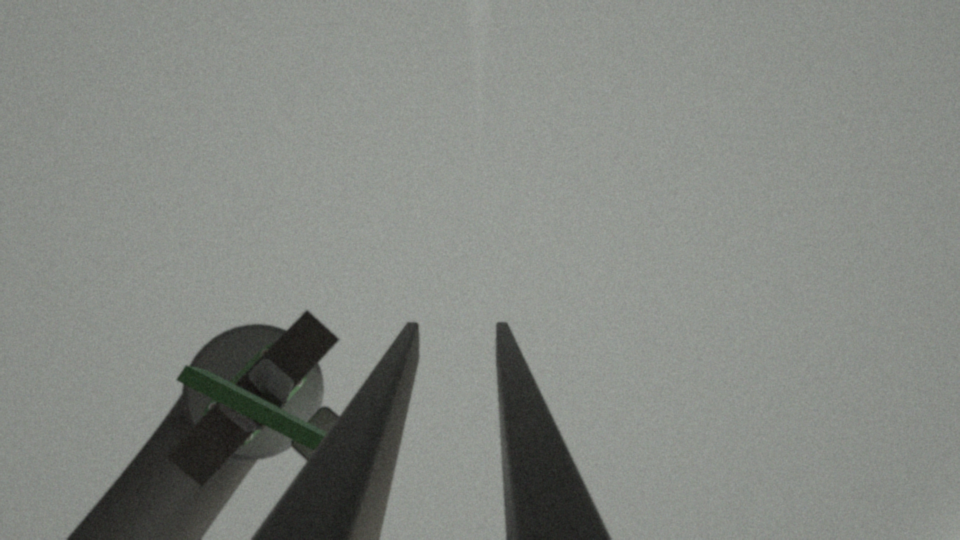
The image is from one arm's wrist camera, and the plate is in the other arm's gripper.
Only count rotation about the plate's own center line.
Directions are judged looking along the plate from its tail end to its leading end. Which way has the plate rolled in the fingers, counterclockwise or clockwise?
clockwise
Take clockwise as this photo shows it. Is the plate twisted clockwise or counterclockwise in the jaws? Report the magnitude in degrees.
counterclockwise, 13°
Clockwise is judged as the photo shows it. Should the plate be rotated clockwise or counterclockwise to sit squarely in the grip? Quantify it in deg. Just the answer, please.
clockwise, 13°
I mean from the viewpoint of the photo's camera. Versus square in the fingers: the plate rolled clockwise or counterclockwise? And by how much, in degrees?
counterclockwise, 13°
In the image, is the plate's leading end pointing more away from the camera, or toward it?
toward
